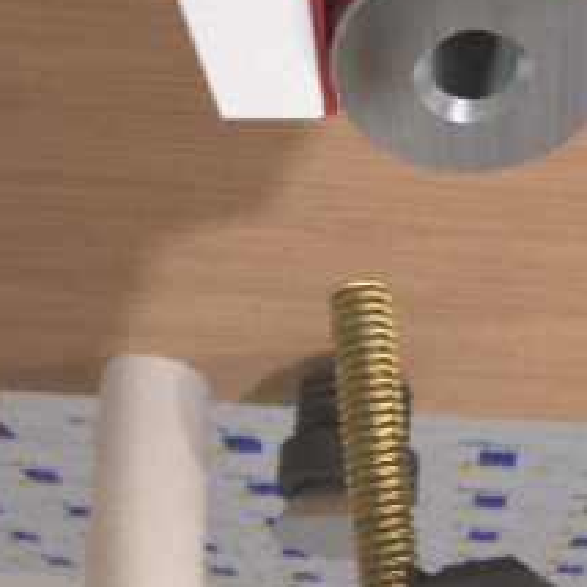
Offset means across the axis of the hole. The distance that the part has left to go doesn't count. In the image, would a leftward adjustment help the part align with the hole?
No
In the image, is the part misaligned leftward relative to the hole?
Yes
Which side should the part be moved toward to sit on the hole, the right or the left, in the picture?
right
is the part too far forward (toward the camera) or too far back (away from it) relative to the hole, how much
too far back, 13 mm
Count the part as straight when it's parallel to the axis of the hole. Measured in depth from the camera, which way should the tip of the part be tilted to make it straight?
Away from the camera
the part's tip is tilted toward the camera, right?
yes
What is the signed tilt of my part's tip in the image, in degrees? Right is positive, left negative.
-7°
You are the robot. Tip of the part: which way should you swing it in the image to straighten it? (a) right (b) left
a
